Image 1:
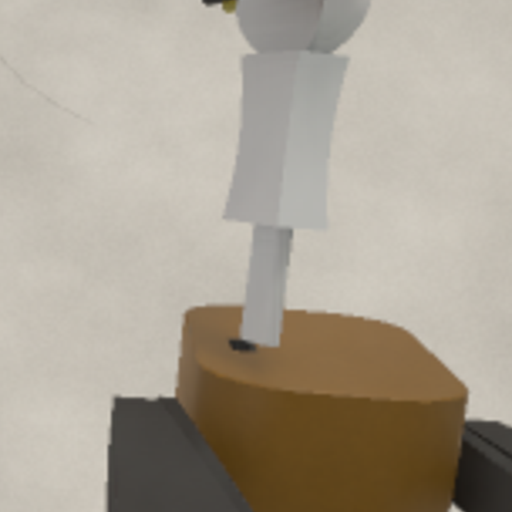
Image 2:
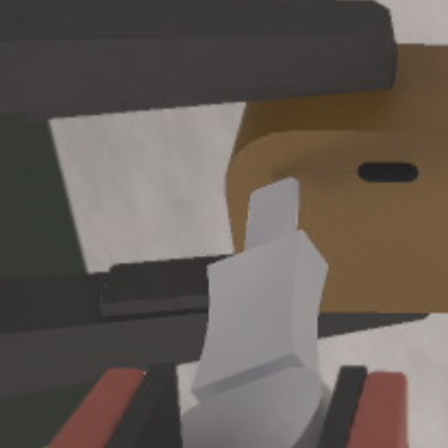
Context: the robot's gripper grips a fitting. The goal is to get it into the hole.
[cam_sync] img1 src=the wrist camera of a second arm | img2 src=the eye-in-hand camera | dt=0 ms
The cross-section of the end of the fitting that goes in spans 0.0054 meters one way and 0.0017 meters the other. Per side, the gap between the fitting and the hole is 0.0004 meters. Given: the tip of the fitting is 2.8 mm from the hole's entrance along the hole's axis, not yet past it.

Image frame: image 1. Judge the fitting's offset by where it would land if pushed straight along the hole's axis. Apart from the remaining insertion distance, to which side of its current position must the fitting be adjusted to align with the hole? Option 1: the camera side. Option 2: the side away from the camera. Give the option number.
2
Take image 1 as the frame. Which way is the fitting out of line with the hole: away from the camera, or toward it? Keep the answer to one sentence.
It is out of line toward the camera.
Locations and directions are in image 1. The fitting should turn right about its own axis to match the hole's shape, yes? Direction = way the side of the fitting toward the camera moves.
No
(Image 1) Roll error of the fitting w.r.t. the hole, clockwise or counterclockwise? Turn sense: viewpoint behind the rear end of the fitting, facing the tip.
Counterclockwise
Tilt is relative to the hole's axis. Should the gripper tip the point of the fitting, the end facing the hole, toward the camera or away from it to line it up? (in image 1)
Away from it
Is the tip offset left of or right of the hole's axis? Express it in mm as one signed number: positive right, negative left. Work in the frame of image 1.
2
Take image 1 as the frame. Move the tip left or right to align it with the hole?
Left
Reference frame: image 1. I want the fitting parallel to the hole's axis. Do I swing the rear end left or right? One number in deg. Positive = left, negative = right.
0
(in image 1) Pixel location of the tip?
[259, 342]
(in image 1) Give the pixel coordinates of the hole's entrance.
[242, 345]
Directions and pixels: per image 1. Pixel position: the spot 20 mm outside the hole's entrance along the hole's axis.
[265, 149]
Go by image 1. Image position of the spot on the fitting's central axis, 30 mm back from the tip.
[298, 18]
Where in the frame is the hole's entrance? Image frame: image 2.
[388, 172]
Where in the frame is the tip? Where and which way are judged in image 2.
[275, 189]
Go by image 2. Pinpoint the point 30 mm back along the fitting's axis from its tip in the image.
[254, 420]
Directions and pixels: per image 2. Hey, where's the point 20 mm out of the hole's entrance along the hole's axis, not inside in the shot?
[368, 310]
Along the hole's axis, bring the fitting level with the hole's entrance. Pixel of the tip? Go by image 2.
[279, 172]
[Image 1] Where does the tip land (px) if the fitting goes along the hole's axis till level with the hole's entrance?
[255, 370]
